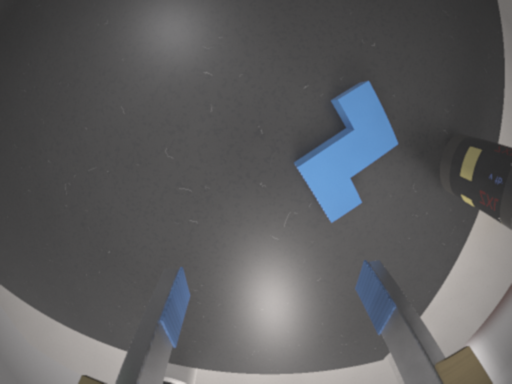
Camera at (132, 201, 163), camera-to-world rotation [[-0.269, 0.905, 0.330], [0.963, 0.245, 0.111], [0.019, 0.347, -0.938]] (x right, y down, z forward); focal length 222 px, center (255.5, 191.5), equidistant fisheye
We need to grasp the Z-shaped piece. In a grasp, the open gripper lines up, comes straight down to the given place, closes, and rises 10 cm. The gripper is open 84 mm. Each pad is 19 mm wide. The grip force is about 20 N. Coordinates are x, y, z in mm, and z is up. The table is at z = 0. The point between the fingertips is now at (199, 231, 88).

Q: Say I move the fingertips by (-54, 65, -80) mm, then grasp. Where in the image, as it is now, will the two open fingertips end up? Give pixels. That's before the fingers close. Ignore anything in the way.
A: (314, 168) and (403, 169)

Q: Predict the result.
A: A finger hits the Z-shaped piece on the way in.

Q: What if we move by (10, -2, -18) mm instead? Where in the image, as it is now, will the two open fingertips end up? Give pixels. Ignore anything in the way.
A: (189, 271) and (337, 267)

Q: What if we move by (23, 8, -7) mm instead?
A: (200, 304) and (346, 297)
